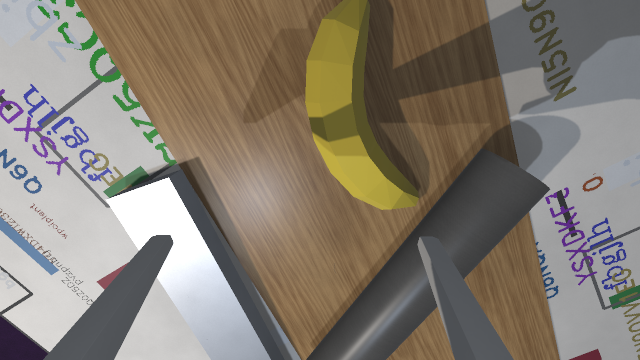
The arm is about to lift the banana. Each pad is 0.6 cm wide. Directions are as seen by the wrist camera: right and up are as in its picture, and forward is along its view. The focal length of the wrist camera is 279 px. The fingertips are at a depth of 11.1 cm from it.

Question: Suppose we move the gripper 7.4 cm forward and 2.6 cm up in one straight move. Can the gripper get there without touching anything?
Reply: No

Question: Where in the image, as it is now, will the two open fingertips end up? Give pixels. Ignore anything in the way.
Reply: (231, 176) and (379, 176)

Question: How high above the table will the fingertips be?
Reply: -0.2 cm

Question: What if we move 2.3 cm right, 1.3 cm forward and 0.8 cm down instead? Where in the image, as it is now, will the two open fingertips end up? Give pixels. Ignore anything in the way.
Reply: (238, 251) and (459, 252)

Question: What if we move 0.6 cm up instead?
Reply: (172, 224) and (418, 225)

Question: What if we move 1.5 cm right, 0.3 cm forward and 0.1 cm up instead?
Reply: (212, 234) and (452, 236)

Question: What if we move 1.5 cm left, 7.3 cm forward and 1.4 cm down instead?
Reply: (207, 237) and (356, 238)

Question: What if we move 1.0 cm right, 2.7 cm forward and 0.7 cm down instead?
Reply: (221, 242) and (419, 243)

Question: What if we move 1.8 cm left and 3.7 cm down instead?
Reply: (125, 332) and (372, 334)

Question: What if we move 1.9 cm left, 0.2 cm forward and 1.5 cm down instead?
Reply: (128, 274) and (370, 276)
